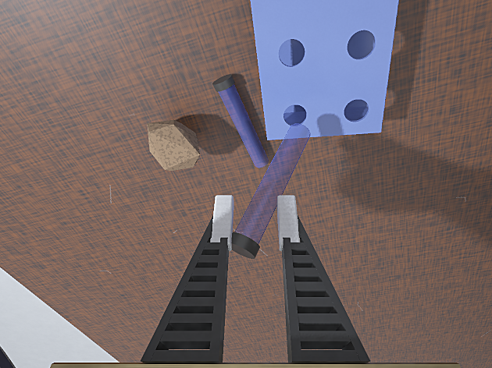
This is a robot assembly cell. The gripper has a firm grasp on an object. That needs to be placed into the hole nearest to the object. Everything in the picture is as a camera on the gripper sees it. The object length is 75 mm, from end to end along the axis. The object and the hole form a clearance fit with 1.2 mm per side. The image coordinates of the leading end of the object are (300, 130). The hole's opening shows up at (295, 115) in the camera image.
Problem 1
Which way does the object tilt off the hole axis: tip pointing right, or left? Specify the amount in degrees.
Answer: Right, 22 degrees
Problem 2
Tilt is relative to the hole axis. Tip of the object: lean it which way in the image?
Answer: Left
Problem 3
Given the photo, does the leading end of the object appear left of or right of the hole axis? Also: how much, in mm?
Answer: Right, 3 mm
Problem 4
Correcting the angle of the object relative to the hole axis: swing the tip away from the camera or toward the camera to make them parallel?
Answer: Away
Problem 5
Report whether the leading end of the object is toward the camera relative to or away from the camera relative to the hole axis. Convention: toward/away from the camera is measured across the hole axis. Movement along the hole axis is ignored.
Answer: Toward
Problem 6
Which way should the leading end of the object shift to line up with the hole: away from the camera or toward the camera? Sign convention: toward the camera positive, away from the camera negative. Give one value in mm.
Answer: -3
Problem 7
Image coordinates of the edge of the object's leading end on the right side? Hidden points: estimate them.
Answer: (310, 133)
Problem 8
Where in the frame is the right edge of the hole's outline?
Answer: (306, 115)
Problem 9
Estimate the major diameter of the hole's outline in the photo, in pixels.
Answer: 23 px
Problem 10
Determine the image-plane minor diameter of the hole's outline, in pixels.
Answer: 22 px
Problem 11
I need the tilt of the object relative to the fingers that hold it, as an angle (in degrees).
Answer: 28 degrees
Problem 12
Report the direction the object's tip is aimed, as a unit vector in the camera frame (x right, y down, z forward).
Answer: [0.43, -0.80, 0.42]
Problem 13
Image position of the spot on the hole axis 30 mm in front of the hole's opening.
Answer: (295, 137)
